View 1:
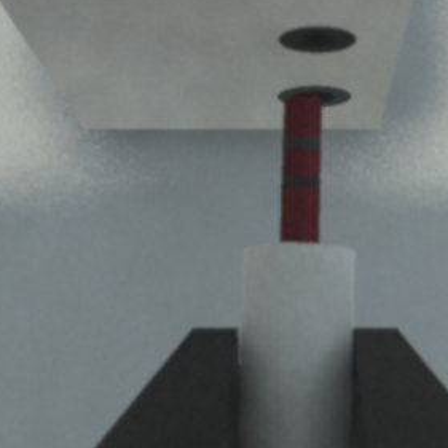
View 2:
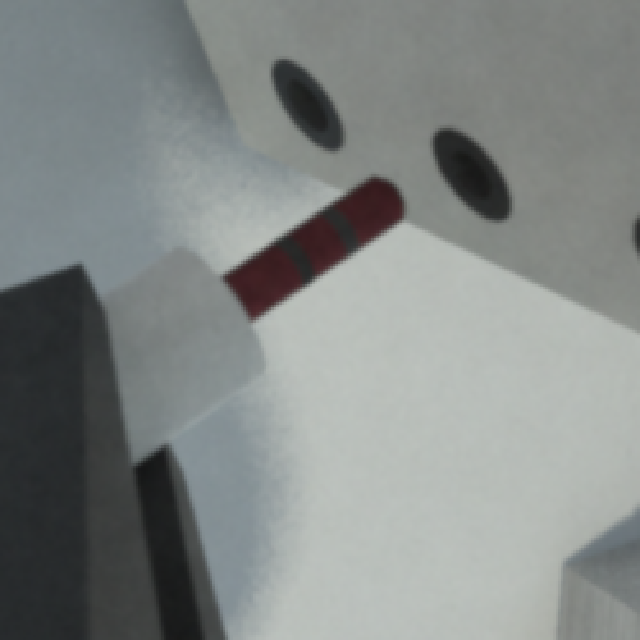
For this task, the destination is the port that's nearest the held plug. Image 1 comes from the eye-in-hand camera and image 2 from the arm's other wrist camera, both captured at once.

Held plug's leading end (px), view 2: [392, 194]
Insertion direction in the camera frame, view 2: [0.80, -0.55, 0.23]
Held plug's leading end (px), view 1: [303, 96]
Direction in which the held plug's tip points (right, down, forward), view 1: [0.03, -0.95, 0.30]
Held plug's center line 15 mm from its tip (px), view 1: [298, 262]
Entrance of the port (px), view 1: [317, 39]
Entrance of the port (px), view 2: [471, 174]
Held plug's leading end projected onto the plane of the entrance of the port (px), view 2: [451, 152]
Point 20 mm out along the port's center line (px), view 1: [319, 259]

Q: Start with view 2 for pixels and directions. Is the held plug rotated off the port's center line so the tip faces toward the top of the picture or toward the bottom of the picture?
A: Down

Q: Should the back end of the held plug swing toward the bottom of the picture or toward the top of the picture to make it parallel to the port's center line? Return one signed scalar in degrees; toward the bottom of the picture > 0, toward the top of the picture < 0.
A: 2
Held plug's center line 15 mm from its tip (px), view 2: [204, 321]
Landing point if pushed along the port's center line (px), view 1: [302, 45]
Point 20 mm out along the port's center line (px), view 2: [228, 352]
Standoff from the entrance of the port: 5 mm
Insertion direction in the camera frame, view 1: [0.00, -0.95, 0.32]

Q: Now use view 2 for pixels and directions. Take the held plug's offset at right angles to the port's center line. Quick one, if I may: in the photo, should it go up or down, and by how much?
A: Down, 2 mm

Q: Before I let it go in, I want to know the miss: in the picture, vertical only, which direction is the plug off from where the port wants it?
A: Up
